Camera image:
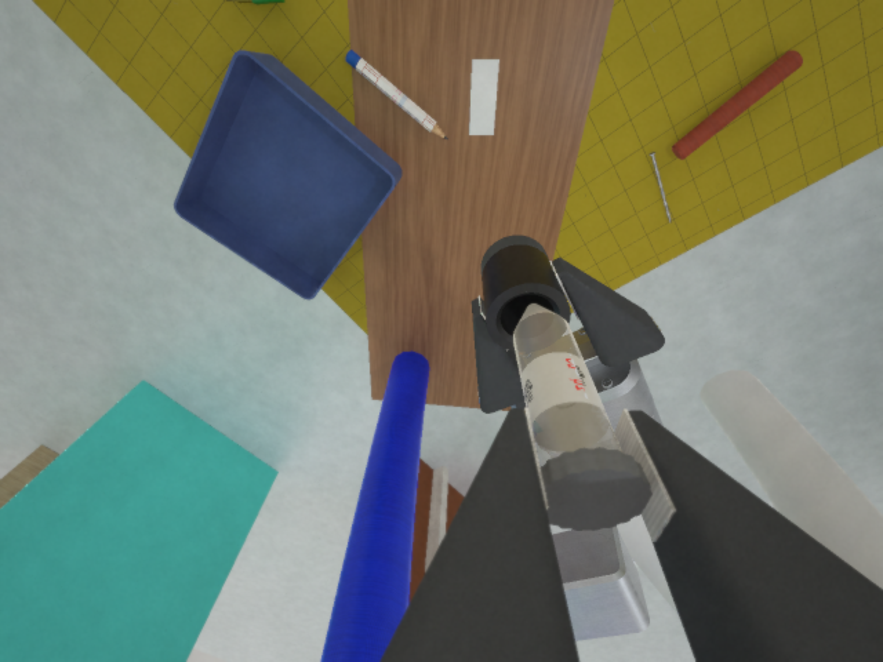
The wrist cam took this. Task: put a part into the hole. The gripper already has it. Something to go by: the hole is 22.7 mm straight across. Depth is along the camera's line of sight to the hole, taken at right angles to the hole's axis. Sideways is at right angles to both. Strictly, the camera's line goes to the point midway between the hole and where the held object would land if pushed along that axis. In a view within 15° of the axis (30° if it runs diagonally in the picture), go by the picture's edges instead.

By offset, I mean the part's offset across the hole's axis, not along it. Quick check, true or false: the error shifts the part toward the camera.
True

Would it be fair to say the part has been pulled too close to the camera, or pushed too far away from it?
pulled

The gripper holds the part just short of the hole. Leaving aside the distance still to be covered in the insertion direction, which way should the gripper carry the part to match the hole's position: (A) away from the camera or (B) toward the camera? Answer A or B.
A

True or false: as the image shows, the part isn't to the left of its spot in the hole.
True

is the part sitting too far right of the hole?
yes

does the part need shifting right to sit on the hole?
no
